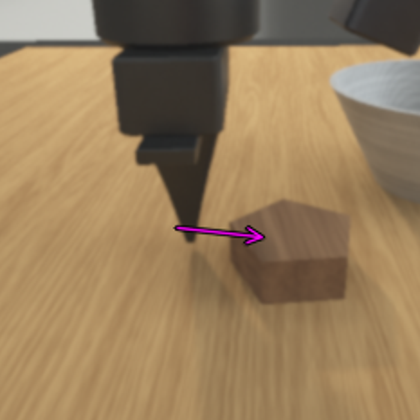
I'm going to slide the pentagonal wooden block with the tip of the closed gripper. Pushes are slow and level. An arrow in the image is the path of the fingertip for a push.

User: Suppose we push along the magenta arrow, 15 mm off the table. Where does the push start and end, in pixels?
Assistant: From [177, 227] to [261, 237]

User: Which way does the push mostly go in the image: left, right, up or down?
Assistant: right

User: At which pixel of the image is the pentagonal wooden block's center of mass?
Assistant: [293, 249]

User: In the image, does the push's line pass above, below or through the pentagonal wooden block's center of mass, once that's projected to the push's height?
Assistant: Through it

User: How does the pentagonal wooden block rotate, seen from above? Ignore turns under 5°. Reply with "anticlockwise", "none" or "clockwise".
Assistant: none
